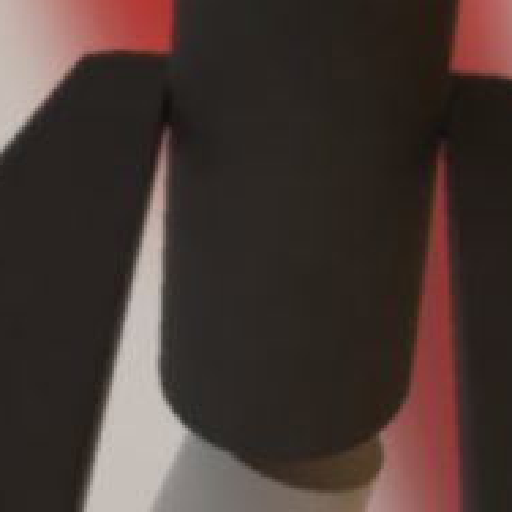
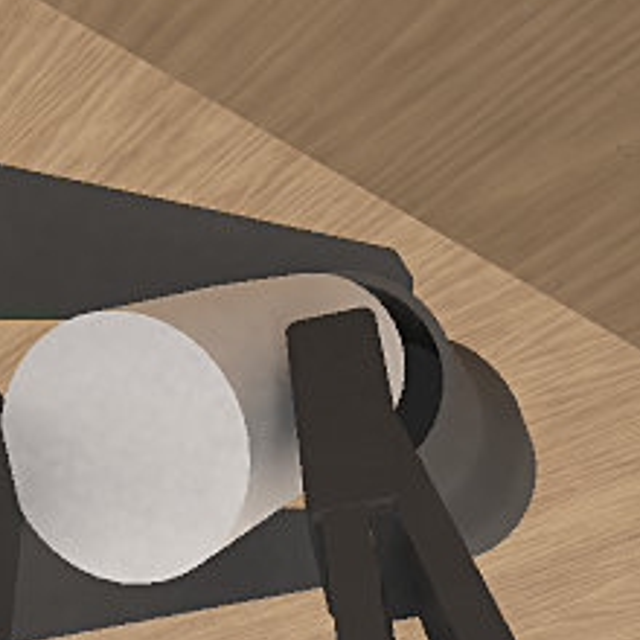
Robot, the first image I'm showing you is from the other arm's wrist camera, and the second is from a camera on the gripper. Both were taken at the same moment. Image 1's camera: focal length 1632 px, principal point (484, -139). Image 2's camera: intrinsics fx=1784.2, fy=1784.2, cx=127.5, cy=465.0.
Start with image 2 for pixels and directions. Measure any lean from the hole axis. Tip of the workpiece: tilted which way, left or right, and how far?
13° to the right

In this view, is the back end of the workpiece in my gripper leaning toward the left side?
Yes

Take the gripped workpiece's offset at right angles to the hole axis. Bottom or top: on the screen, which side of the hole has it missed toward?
top

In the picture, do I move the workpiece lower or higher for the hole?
Move it lower in the picture.

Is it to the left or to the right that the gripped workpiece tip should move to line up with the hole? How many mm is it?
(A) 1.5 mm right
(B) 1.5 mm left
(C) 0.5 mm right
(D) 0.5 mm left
A

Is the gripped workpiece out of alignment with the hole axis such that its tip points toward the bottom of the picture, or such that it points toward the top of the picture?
up

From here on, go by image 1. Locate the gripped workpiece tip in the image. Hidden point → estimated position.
(294, 428)

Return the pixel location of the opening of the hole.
(286, 365)

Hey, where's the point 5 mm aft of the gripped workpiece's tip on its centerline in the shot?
(276, 470)

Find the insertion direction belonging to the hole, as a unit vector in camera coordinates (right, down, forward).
[0.11, -0.89, -0.43]

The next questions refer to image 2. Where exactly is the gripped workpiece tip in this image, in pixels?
(317, 363)

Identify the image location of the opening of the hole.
(340, 383)

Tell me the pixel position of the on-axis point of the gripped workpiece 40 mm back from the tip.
(151, 435)

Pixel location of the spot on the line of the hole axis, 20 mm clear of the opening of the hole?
(312, 359)

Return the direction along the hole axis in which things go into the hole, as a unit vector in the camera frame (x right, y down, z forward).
[0.25, 0.07, 0.97]

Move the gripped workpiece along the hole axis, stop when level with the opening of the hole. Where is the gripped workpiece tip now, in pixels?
(326, 371)

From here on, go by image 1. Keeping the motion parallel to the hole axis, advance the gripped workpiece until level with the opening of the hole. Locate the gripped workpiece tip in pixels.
(298, 377)
